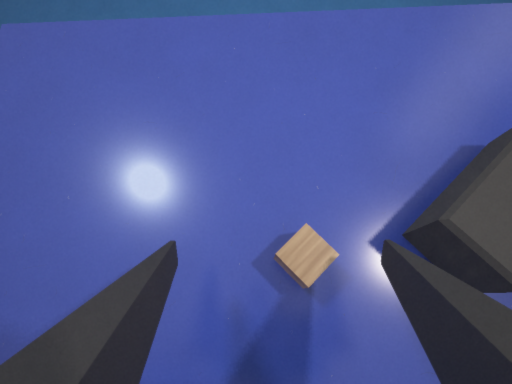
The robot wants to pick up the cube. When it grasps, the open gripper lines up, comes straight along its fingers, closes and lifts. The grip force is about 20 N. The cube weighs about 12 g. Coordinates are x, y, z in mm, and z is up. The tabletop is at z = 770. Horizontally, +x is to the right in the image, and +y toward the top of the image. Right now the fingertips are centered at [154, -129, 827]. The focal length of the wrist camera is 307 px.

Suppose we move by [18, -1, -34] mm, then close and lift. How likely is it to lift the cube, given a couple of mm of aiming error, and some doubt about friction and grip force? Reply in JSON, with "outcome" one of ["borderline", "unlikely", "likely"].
{"outcome": "borderline"}

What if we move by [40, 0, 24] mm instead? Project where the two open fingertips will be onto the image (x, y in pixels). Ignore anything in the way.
[255, 244] and [497, 243]

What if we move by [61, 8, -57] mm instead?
[286, 251] and [437, 250]

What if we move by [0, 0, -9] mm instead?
[181, 253] and [375, 253]

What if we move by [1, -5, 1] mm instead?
[177, 260] and [385, 259]
